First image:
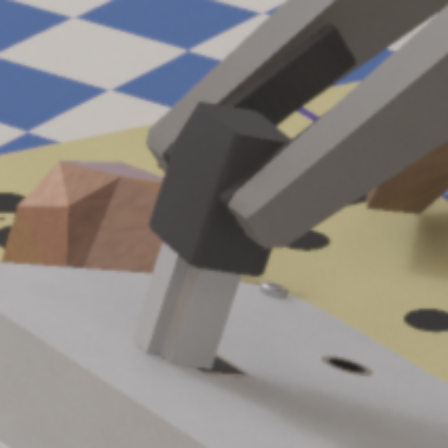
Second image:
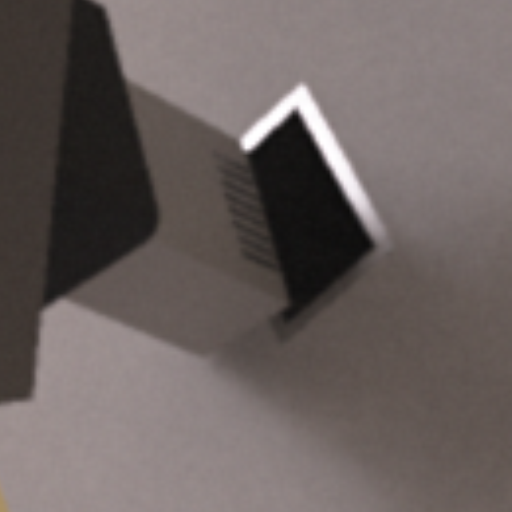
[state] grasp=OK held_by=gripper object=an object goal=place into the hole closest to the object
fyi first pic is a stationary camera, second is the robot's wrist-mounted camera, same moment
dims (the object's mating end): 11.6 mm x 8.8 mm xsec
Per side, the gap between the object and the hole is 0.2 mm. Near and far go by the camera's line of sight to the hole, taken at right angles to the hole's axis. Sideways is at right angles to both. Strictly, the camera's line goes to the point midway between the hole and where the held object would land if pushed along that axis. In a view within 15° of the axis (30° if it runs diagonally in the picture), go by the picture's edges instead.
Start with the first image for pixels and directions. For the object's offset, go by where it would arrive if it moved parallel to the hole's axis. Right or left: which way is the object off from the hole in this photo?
It's off to the left.

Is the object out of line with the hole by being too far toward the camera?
Yes

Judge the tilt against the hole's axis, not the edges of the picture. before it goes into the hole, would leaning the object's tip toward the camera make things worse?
no
